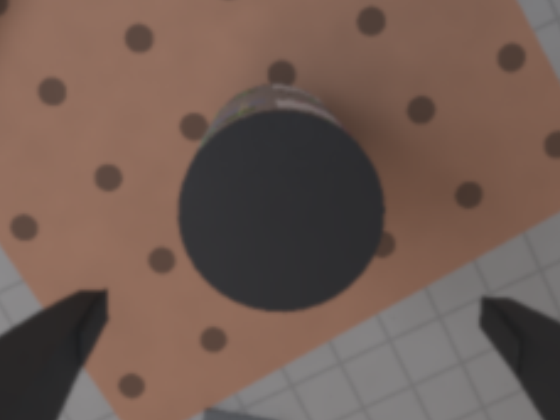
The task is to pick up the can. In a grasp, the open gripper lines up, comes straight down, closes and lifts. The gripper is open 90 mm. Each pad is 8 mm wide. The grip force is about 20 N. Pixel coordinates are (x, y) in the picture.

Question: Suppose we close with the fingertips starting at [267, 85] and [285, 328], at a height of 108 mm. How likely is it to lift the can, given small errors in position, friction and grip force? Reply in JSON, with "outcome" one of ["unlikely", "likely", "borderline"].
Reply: {"outcome": "borderline"}
